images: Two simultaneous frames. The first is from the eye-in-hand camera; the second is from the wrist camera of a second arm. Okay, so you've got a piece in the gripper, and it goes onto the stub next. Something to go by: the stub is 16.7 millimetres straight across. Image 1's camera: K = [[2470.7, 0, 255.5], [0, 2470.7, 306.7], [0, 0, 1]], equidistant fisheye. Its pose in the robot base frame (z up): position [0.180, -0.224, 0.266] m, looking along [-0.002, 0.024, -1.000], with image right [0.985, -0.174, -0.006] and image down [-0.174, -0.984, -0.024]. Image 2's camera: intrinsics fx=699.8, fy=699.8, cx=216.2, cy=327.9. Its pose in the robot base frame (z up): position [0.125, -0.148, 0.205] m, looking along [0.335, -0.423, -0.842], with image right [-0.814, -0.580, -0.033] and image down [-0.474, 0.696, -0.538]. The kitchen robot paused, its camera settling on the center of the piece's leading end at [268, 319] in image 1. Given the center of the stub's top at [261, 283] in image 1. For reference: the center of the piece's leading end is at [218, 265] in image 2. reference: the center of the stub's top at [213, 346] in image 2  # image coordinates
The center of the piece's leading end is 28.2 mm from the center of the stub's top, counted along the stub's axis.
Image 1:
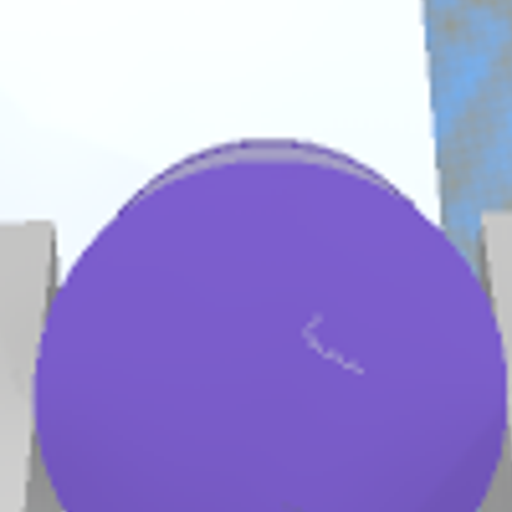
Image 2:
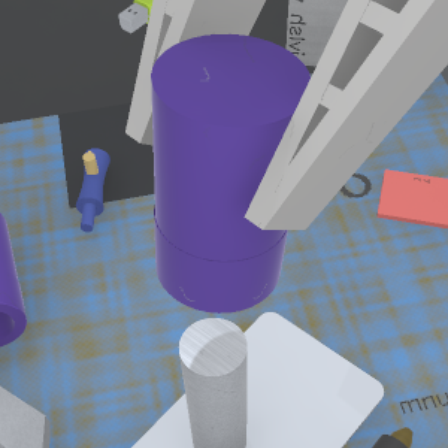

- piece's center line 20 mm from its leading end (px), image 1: [269, 349]
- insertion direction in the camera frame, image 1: [0.01, 0.02, 1.00]
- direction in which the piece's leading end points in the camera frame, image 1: [0.00, -0.09, 1.00]
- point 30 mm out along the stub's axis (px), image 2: [207, 271]
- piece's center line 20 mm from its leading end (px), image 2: [223, 193]
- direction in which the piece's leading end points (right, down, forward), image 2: [-0.05, 0.61, 0.79]
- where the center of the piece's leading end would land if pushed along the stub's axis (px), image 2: [221, 335]
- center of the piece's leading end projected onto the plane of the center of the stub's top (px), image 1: [269, 325]

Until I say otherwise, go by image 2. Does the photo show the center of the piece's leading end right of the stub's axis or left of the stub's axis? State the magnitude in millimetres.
2.3 mm right

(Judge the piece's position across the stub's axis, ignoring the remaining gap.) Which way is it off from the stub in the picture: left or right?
Right

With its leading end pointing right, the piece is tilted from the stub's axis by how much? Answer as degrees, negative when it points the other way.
-4.8

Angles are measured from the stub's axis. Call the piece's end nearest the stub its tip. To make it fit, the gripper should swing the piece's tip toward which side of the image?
Right

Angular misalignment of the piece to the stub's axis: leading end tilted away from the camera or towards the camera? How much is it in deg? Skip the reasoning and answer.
4.5 degrees towards

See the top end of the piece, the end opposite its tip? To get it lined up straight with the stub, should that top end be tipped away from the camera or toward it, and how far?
Toward the camera, 4.5 degrees.

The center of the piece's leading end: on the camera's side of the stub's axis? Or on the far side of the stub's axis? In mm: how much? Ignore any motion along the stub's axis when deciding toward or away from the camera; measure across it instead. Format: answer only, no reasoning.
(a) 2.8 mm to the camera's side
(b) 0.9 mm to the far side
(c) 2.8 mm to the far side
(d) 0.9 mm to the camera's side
c

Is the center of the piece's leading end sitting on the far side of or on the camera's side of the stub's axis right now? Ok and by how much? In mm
2.8 mm to the far side

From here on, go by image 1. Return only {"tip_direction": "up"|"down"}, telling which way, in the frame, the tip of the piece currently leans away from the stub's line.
{"tip_direction": "up"}
